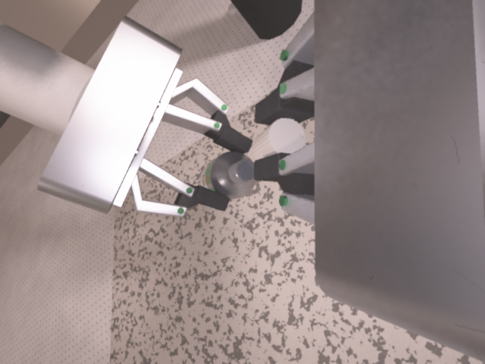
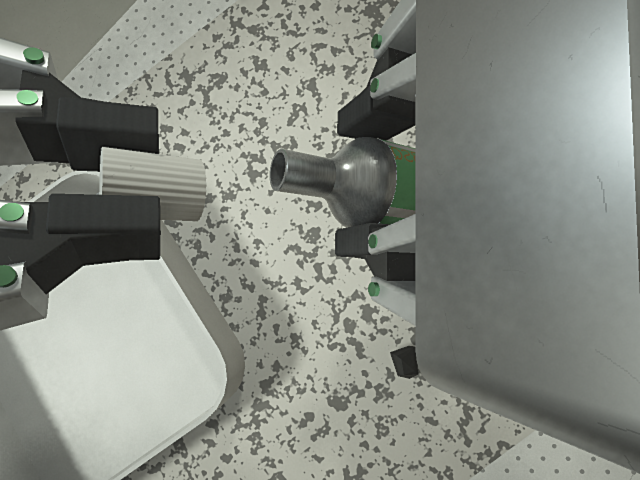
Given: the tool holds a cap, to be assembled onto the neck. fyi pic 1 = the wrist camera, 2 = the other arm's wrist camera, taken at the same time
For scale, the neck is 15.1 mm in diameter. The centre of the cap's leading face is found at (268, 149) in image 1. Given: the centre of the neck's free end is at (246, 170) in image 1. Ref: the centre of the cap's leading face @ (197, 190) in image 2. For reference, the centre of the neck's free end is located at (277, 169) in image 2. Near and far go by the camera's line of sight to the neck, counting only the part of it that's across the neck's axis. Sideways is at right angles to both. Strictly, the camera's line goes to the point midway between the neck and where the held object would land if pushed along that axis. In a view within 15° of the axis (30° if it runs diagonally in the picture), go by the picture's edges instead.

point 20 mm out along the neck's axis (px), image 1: (255, 166)
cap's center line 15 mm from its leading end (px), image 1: (278, 143)
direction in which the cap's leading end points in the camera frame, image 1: [-0.26, 0.11, 0.96]
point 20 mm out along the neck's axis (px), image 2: (221, 160)
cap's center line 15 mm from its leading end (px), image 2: (146, 186)
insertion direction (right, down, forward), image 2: [0.86, 0.07, 0.51]
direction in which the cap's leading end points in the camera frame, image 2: [0.85, 0.02, 0.53]
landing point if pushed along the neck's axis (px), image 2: (274, 200)
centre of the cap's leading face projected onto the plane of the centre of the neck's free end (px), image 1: (254, 156)
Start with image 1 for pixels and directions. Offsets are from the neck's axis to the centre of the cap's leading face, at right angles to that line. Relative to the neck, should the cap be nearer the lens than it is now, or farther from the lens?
Nearer
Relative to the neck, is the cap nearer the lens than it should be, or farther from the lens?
Farther
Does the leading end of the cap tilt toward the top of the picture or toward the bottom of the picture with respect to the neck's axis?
down
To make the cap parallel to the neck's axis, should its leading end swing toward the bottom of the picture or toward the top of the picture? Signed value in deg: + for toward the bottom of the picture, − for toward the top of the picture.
-2
